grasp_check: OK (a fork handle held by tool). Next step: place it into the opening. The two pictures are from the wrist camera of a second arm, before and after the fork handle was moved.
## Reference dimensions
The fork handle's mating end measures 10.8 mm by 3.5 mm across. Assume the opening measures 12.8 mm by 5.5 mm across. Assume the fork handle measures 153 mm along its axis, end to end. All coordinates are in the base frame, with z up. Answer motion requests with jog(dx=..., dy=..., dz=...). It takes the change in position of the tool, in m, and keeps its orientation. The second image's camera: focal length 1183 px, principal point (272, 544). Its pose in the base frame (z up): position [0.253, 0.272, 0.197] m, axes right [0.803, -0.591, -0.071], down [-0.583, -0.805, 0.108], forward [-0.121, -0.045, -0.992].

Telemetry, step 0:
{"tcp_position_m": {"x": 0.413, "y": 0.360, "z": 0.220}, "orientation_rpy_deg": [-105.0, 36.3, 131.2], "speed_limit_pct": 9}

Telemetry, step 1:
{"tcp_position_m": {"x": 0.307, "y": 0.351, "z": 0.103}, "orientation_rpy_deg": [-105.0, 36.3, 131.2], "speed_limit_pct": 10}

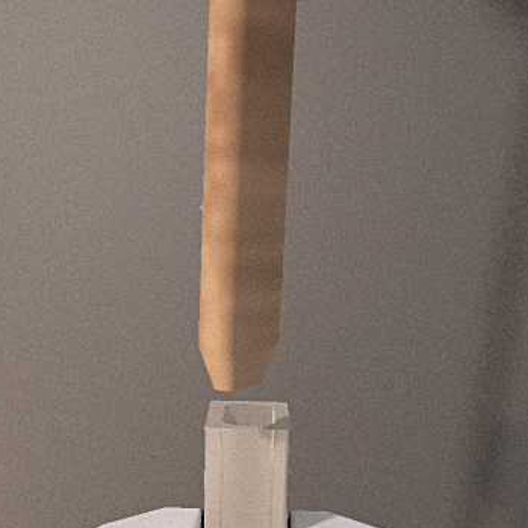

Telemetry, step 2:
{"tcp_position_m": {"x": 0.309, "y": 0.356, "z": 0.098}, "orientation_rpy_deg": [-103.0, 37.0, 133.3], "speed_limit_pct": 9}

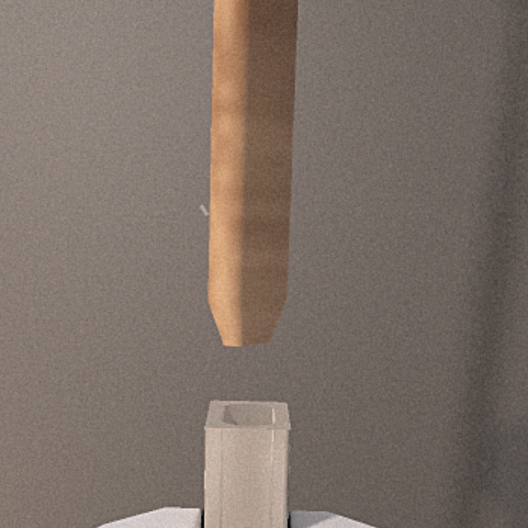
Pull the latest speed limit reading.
9%
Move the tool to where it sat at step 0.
jog(dx=0.104, dy=0.004, dz=0.122)
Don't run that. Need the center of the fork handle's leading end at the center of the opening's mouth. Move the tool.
jog(dx=-0.005, dy=-0.005, dz=-0.014)
